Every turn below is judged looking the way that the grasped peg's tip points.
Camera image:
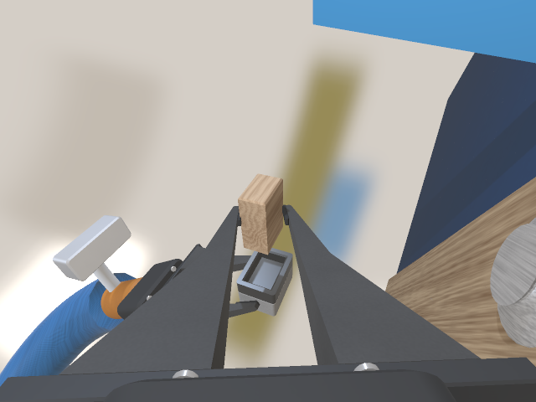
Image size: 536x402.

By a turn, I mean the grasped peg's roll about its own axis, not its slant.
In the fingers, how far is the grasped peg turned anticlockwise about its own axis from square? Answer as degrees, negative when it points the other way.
-25
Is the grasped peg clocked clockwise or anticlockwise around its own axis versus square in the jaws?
Clockwise
